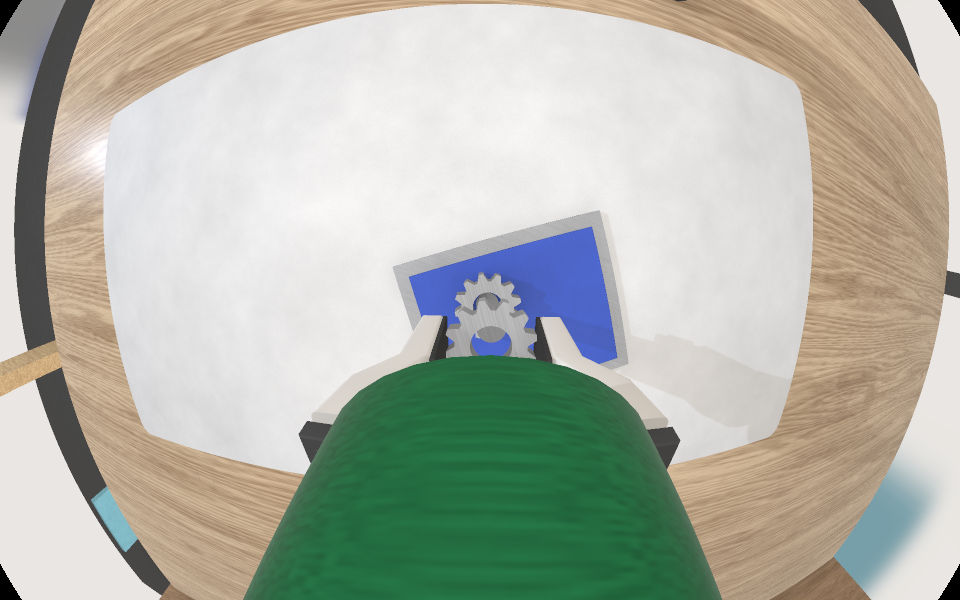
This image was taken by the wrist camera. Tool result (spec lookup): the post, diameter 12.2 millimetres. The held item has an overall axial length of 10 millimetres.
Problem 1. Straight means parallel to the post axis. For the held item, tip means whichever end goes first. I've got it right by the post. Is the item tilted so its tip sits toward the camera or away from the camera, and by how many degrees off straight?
Tip away from the camera, 3.8°
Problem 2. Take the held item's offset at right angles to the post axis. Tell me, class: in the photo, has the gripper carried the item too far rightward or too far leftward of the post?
It has carried it too far leftward.
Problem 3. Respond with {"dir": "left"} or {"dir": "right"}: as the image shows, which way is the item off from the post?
{"dir": "left"}
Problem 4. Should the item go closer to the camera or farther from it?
Closer
